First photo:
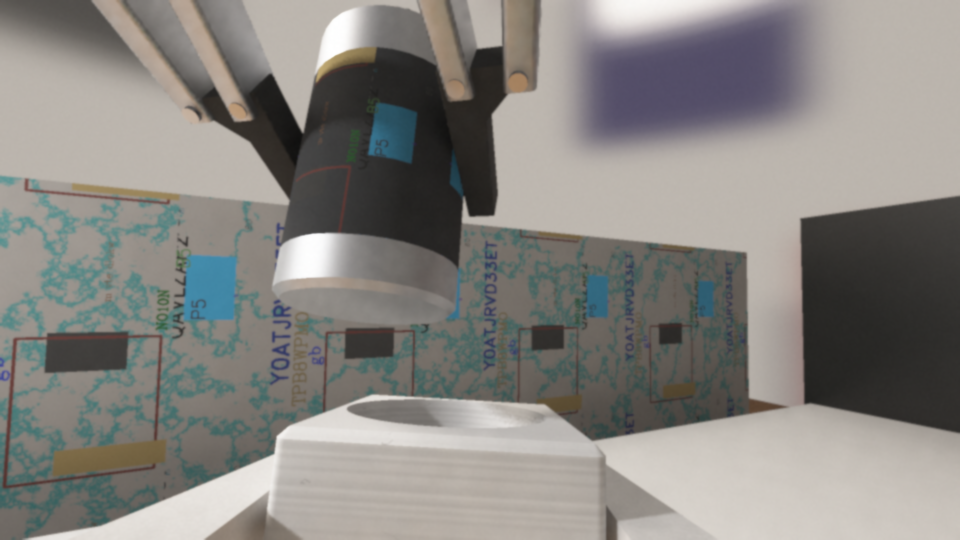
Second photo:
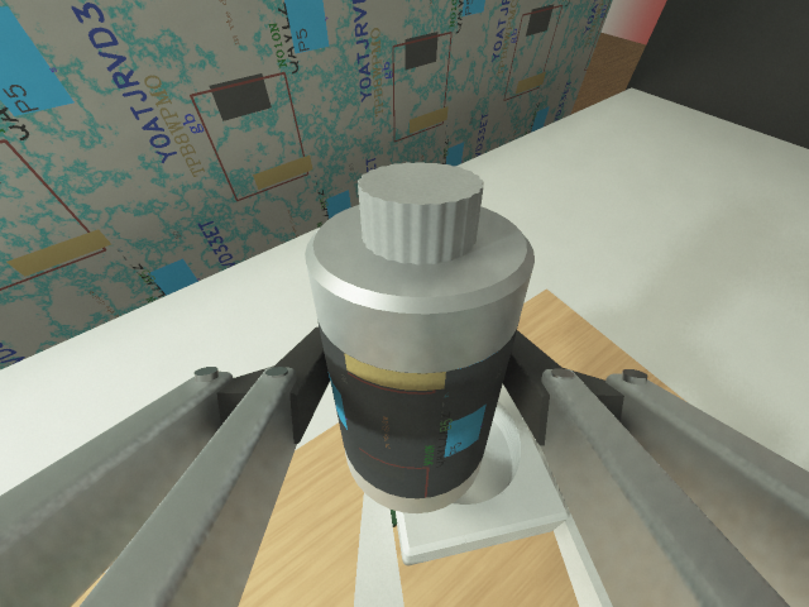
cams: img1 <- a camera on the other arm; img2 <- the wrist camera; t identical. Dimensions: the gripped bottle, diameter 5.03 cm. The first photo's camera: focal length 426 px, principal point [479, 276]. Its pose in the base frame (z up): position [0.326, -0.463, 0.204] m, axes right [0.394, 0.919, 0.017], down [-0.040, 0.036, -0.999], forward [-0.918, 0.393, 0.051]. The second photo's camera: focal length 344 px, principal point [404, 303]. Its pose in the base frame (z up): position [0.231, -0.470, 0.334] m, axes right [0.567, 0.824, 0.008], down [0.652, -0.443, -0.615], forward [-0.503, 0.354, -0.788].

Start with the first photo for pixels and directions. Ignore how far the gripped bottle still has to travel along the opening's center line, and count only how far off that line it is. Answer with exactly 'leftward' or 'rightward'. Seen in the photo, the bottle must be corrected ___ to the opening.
rightward

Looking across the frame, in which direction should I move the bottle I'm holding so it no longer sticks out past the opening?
To the right.

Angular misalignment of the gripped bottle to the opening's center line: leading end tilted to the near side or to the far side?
Near side

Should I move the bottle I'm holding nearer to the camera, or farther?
I should move it farther.

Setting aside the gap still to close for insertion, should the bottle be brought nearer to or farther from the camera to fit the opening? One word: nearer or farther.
farther

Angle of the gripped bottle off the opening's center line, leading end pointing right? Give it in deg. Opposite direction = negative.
-1

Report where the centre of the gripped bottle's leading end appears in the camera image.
[367, 309]

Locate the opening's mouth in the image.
[448, 410]

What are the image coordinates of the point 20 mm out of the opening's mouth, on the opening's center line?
[452, 343]

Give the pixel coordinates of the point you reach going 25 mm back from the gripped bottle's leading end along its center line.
[377, 228]

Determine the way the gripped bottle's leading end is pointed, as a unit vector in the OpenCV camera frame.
[-0.05, 0.96, -0.29]

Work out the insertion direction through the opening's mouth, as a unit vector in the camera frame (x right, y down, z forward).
[-0.06, 0.98, -0.18]

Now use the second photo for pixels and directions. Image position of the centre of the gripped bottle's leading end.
[413, 442]

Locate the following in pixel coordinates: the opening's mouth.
[456, 434]

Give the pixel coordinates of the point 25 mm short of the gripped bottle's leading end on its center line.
[414, 401]

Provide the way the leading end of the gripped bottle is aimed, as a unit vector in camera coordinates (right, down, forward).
[0.00, 0.79, 0.61]

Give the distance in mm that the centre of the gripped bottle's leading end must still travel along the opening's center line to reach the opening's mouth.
27.8 mm

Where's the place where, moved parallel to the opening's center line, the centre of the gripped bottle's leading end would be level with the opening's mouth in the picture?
[411, 470]

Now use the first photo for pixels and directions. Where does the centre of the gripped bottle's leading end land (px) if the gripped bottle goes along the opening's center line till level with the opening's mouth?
[356, 411]

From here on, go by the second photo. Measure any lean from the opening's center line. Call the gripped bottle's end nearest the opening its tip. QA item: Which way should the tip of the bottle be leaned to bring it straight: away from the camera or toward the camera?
The tip should be leaned 6° away from the camera.

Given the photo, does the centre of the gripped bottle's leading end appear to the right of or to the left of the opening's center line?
Left
